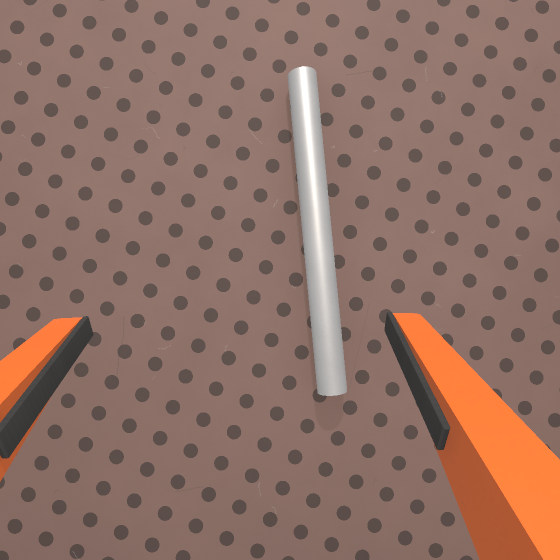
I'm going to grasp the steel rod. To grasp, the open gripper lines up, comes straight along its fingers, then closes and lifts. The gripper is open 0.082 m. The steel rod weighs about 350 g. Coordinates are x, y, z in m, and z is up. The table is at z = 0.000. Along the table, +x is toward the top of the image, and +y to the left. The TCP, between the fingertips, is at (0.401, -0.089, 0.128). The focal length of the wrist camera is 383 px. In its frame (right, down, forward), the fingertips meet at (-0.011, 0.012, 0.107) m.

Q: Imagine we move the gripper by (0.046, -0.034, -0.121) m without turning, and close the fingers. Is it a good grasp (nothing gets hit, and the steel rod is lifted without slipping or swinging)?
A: Yes

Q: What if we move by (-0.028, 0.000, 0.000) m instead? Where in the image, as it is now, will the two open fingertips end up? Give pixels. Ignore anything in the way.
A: (89, 427) and (386, 422)

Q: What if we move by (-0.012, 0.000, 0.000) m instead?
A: (90, 367) and (385, 362)

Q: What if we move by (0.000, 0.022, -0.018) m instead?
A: (49, 320) and (302, 316)

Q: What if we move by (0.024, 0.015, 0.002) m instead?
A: (35, 239) and (333, 236)
